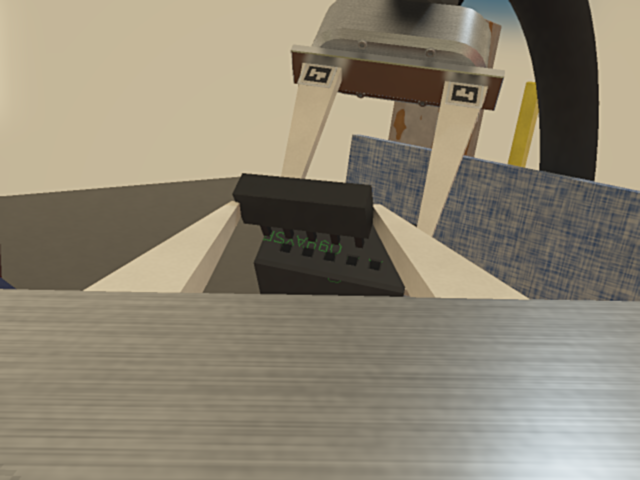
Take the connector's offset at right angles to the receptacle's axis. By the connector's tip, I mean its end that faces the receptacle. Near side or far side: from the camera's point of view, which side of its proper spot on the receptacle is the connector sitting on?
Near side
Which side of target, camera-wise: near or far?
Near.
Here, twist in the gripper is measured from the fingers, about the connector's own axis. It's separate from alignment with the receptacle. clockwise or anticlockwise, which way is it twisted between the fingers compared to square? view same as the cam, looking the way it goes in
clockwise
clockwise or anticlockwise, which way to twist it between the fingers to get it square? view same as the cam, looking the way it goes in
anticlockwise
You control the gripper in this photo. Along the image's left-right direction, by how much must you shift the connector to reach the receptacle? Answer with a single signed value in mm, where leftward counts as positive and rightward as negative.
-5.5 mm
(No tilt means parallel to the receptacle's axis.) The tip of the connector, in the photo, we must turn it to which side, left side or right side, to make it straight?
left
